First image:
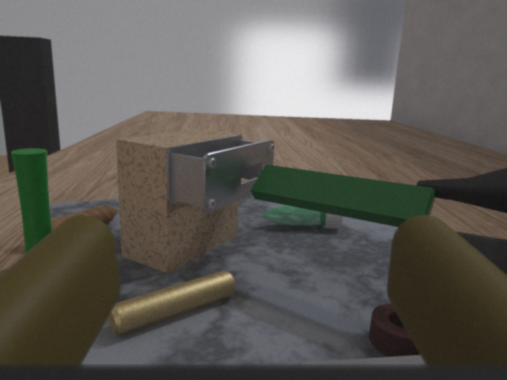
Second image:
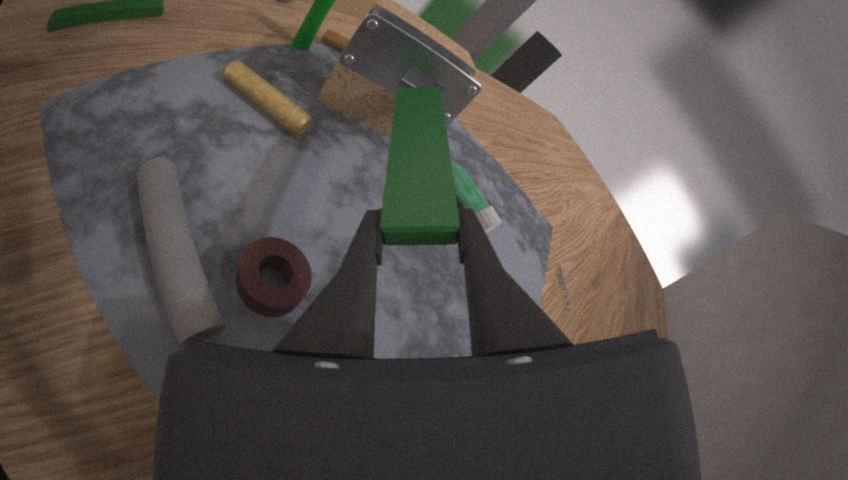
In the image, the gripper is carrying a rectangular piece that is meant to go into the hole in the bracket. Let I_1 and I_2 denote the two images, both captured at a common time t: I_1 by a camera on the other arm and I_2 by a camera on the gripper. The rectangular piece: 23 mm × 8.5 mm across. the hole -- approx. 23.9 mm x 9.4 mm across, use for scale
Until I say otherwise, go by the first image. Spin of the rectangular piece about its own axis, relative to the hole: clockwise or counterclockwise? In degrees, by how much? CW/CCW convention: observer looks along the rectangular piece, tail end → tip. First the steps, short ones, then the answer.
Across its tip, its midline runs from (251, 193) to (265, 169)
Matched to the hole, that would run from (250, 184) to (267, 178)
So it's rolled about 36° counterclockwise
Answer: Counterclockwise, 36°
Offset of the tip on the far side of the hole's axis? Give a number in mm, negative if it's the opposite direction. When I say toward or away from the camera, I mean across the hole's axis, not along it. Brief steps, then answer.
The first image: tip at (258, 181), hole at (251, 172)
The second image: tip at (418, 93), hole at (424, 83)
Let g be the gap along the axis, d the offset away from the first image's camera, and s the offset downward in the first image
s ≈ 4.4 mm
In the first image it looks 5.6 mm out along the axis: 0.86 g + 0.51 d = 5.6
In the second image it looks -3.4 mm across the axis (right is positive): 0.57 d - 0.82 s = -3.4
Solving: g = 6.3 mm, d = 0.4 mm
Answer: 0.4
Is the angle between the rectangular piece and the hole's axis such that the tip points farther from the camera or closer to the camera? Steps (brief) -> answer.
If it were straight, the rectangular piece would be seen about 61° from end-on
It's seen about 59° from end-on
Its tail end leans 61 - 59 = 2° closer to the camera, so its tip points farther from the camera
Answer: Farther
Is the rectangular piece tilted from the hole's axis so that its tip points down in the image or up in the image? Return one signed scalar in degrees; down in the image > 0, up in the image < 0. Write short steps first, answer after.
Tip at (258, 181)
50 mm back along its center line: (330, 193)
If it were straight, that would be at (331, 195)
The difference has a component of 1.9 px up in the image
At about 1.7 px/mm, that's 1.9 / 1.7 = 1.1 mm
Its tail end leans asin(1.1 / 50) = 1° that way, so its tip points down in the image
Answer: 1
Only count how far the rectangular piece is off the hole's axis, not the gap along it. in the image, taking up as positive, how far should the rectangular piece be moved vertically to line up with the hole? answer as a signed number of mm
+4.4 mm
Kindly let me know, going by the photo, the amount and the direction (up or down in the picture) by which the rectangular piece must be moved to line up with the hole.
Up, 4.4 mm
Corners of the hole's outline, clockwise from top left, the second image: (412, 66), (445, 89), (436, 100), (402, 79)
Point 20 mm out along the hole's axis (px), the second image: (425, 99)
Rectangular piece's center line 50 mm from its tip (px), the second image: (419, 138)
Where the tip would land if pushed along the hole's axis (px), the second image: (418, 88)
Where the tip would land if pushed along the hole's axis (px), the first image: (250, 179)
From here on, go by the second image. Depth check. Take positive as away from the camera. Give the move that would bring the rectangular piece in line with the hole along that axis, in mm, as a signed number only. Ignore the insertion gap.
-2.9
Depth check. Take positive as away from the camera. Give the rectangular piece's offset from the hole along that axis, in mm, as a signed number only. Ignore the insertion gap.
+2.9
